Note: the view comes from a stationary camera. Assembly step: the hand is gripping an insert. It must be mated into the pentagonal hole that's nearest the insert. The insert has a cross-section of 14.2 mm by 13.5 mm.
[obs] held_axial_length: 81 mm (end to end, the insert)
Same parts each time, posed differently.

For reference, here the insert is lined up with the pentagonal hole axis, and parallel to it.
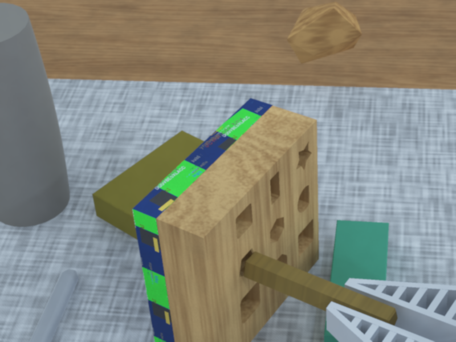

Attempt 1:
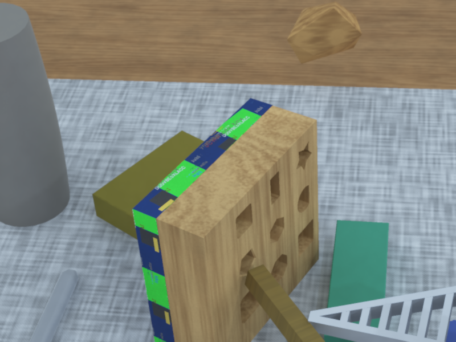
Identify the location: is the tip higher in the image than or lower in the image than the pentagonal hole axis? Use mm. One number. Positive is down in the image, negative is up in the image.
4

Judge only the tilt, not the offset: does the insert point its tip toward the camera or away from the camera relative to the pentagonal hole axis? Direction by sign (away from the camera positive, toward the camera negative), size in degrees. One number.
23

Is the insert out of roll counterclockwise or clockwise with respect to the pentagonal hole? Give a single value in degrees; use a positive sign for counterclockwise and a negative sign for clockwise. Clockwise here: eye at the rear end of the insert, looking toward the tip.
0

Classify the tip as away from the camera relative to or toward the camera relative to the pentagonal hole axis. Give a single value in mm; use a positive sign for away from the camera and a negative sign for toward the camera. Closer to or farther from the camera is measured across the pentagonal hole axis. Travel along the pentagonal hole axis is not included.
4

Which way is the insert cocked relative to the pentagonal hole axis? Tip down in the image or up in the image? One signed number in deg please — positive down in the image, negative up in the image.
-21
